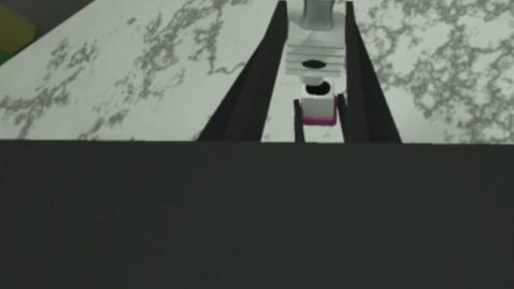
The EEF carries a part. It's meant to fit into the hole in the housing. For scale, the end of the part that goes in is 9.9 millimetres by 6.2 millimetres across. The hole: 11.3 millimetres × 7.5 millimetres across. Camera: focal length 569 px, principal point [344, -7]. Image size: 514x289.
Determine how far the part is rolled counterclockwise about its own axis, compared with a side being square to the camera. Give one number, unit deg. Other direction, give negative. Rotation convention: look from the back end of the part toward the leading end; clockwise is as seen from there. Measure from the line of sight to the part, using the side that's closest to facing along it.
2.3
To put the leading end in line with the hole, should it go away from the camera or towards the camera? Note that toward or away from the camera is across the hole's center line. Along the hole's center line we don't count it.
Away
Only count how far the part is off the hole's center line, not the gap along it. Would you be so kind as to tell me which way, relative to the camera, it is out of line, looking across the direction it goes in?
Toward the camera
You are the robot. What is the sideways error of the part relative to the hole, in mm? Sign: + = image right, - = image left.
-2 mm
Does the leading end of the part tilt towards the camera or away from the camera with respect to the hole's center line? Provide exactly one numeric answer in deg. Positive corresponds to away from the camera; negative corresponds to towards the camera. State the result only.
-2.8
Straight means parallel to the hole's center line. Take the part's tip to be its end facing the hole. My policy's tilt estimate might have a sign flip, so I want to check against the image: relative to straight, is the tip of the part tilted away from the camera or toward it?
The tip is tilted toward the camera.
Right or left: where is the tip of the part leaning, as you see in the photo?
left
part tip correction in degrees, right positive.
4.9
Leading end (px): [311, 79]
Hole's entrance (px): [317, 87]
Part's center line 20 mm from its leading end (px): [314, 50]
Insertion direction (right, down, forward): [-0.01, 0.63, 0.78]
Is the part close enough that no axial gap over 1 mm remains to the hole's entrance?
No
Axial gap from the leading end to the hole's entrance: 17 mm
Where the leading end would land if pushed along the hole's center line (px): [313, 99]
